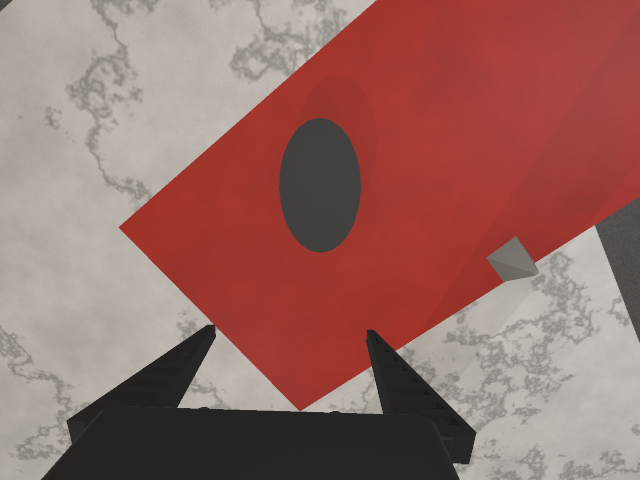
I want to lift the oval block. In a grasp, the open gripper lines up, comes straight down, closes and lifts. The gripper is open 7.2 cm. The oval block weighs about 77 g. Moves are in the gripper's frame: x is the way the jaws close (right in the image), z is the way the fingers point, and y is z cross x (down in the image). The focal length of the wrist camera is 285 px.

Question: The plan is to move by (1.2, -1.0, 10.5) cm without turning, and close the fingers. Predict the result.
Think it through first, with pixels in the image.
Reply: Open fingertips: (273, 247) and (361, 250)
Their height above the table: 0.7 cm
Way in: clear.
The fingers overlap it by 1.2 cm from their tips.
They meet a corner or a slope.
That's too steep for friction to hold.
Answer: It slips out as the fingers close.

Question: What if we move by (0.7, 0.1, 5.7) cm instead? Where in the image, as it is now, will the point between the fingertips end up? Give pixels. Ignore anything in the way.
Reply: (309, 285)

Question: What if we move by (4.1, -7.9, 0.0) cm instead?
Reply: (395, 166)

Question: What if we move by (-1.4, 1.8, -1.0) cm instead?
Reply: (257, 378)

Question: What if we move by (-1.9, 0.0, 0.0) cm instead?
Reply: (250, 331)

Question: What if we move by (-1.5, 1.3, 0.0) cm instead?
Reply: (260, 355)

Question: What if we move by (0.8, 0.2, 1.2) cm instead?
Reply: (308, 322)

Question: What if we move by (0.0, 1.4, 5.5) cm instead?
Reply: (299, 303)

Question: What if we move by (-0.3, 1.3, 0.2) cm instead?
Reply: (284, 352)
